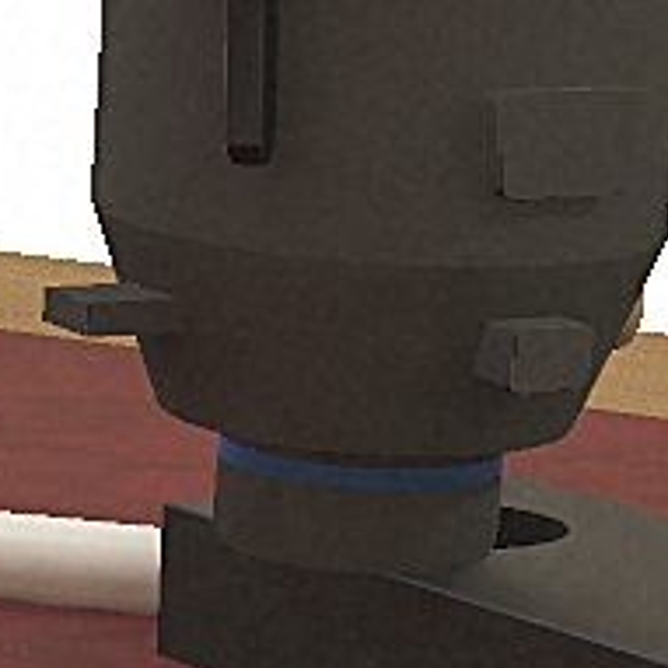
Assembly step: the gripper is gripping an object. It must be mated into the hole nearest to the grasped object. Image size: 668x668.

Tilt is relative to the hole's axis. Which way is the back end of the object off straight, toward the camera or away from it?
Toward the camera, by 2°.

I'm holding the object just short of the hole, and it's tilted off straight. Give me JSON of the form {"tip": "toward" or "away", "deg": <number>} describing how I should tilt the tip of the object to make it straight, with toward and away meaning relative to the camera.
{"tip": "toward", "deg": 2}

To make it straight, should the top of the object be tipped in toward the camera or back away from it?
It should be tipped 2 degrees back away from the camera.

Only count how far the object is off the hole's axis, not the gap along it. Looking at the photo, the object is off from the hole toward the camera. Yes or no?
Yes

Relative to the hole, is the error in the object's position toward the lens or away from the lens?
Toward the lens

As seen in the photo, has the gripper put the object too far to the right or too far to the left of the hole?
It has put it too far to the left.

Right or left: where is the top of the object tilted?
right

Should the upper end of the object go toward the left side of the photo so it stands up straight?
Yes

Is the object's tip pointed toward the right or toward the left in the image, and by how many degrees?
Toward the left, 2°
